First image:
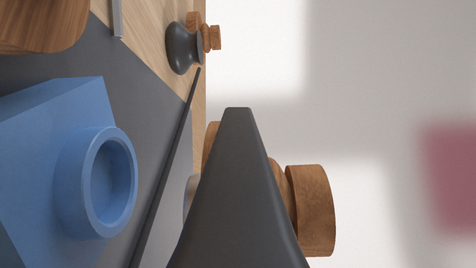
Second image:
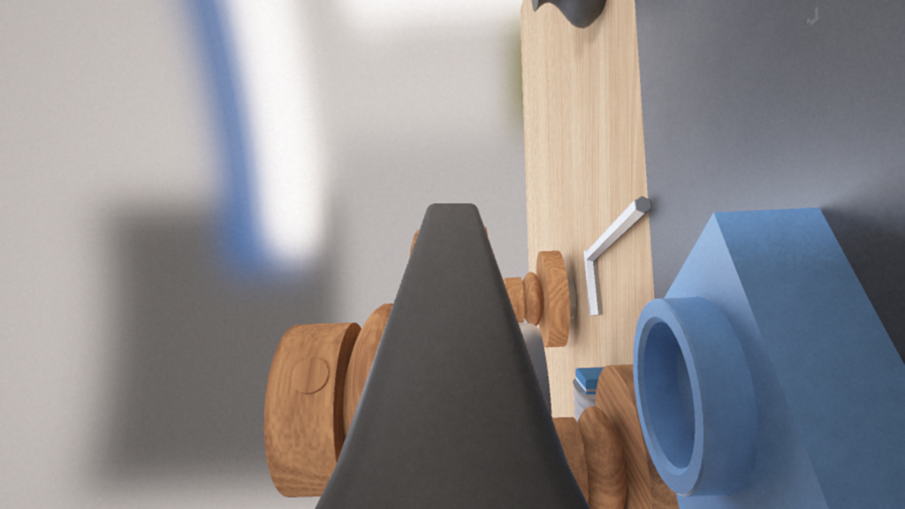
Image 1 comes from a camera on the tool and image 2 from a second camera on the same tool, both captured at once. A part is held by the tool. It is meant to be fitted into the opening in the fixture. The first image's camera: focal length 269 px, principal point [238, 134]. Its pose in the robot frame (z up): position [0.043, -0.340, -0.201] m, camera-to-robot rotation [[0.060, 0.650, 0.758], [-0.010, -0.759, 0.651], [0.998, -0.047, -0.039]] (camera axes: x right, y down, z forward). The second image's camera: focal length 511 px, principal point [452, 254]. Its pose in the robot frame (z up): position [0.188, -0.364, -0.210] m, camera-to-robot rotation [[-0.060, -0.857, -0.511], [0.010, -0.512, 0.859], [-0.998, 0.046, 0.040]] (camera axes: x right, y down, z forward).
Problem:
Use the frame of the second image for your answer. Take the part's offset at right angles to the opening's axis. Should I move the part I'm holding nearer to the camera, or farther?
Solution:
I should move it farther.
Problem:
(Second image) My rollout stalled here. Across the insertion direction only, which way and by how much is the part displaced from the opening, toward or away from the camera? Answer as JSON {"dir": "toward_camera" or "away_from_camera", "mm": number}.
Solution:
{"dir": "toward_camera", "mm": 11.5}
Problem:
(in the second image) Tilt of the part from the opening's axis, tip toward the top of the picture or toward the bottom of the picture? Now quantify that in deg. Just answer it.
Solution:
0.0°
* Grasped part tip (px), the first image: [191, 212]
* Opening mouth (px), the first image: [116, 180]
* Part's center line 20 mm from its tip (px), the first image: [254, 210]
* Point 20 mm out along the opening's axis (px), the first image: [177, 178]
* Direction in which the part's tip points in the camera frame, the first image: [-1.00, 0.05, 0.04]
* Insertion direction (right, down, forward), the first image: [-1.00, 0.05, 0.04]
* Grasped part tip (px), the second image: [541, 398]
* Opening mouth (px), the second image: [662, 392]
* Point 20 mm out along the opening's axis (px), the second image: [553, 396]
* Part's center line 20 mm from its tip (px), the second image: [421, 402]
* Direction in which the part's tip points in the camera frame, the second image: [1.00, -0.05, -0.04]
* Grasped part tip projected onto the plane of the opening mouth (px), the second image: [686, 393]
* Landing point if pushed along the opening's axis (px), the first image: [119, 215]
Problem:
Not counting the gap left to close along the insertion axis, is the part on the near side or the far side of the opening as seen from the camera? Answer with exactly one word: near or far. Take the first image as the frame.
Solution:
far
